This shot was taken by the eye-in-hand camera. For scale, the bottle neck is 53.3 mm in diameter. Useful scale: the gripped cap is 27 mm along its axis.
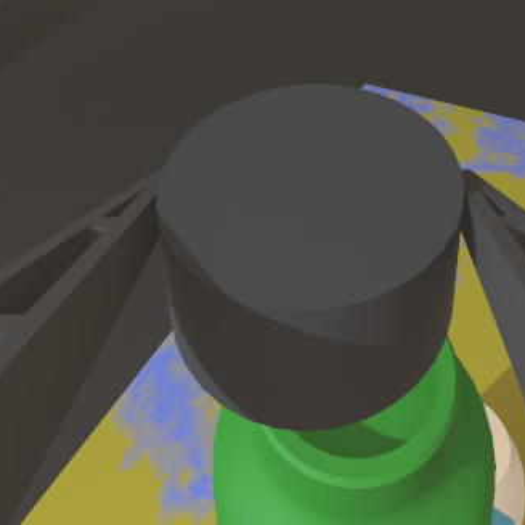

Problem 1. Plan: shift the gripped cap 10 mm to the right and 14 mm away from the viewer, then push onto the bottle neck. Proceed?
No. Tilt the gripped cap's top 3 degrees away from the viewer, pivoting on its bottom. Then make that move, and guide it straight on.
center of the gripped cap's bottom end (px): (313, 273)
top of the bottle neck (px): (354, 359)
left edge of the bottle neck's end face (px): (255, 359)
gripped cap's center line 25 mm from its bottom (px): (312, 178)
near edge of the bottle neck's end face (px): (357, 478)
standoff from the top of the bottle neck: 44 mm
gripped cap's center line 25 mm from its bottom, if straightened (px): (312, 173)
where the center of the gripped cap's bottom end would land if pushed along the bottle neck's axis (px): (315, 420)
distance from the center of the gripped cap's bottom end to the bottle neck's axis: 17 mm
